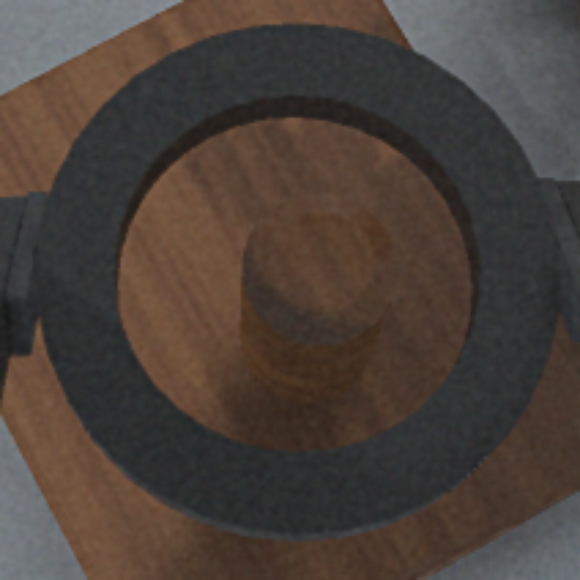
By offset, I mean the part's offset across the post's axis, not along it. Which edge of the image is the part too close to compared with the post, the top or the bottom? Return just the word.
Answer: bottom

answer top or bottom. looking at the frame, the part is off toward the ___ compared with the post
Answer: bottom

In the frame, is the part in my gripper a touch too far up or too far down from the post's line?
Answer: down

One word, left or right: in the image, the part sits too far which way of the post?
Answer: left

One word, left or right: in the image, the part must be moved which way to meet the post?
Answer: right
